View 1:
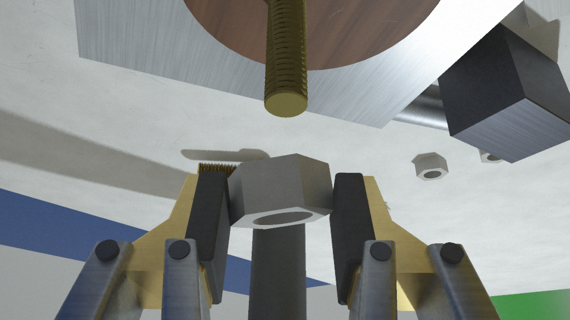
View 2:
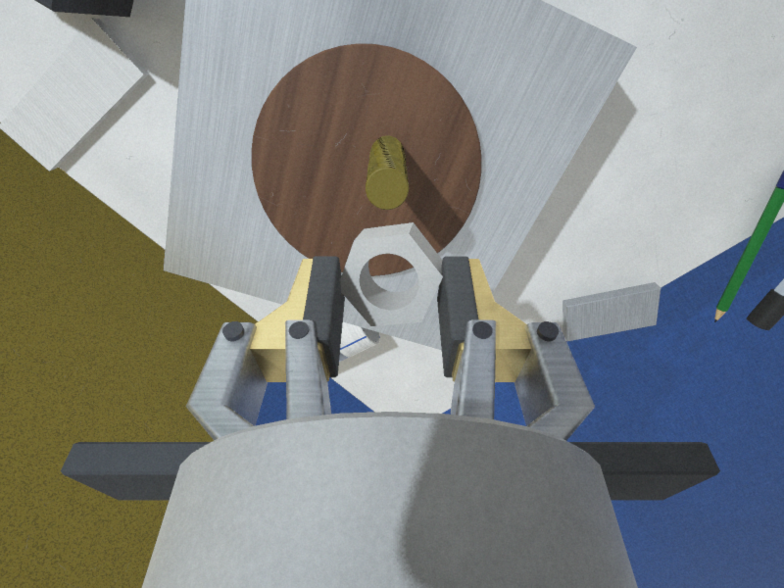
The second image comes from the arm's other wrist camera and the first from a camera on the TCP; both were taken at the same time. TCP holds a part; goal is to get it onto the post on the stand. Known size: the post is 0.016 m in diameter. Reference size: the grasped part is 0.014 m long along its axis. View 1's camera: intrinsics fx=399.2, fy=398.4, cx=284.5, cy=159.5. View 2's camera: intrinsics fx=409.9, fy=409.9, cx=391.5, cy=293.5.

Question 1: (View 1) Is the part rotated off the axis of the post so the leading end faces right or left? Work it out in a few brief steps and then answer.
Leading end at (276, 171)
10 mm back along its center line: (281, 205)
If it were straight, that would be at (275, 204)
The difference has a component of 5.2 px right
At about 3.66 px/mm, that's 5.2 / 3.66 = 1.4 mm
Its back end leans asin(1.4 / 10) = 8° that way, so its leading end points left
Answer: Left
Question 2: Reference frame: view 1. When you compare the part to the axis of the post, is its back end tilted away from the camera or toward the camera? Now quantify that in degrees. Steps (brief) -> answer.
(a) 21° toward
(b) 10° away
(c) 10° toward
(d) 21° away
If it were straight, the part would be seen about 63° from end-on
It's seen about 73° from end-on
Its back end leans 73 - 63 = 10° away from the camera, so its leading end points toward the camera
Answer: b
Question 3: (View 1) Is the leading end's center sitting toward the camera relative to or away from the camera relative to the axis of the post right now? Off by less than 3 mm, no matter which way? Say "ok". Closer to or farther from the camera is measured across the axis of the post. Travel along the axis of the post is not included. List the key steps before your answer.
View 1: leading end at (276, 171), post at (285, 105)
View 2: leading end at (395, 266), post at (387, 189)
Let g be the gap along the axis, d the offset away from view 1's camera, and s the offset to the right in view 1
s ≈ -2.5 mm
In view 1 it looks 18.4 mm out along the axis: 0.81 g + 0.59 d + 0.01 s = 18.4
In view 2 it looks 22.8 mm out along the axis: 0.31 g - 0.95 d + 0.01 s = 22.8
Solving: g = 32.5 mm, d = -13.4 mm
Answer: Toward
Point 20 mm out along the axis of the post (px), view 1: (285, 155)
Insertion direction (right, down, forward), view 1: [0.01, -0.88, 0.48]
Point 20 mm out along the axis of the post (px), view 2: (387, 209)
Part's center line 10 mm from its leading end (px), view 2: (390, 278)
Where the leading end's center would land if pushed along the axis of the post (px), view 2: (393, 224)
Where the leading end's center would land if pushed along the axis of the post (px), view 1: (278, 80)
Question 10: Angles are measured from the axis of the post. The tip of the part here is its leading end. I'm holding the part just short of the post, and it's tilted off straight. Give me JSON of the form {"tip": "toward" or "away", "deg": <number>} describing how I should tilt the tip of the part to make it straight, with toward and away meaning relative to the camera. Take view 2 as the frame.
{"tip": "toward", "deg": 10}
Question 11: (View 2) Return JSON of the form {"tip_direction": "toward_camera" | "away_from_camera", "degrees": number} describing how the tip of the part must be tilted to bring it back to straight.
{"tip_direction": "toward_camera", "degrees": 10}
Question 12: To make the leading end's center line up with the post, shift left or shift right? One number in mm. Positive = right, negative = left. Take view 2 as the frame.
-2.3
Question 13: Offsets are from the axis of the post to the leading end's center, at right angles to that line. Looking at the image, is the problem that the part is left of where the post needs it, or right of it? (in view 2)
It's right of it.
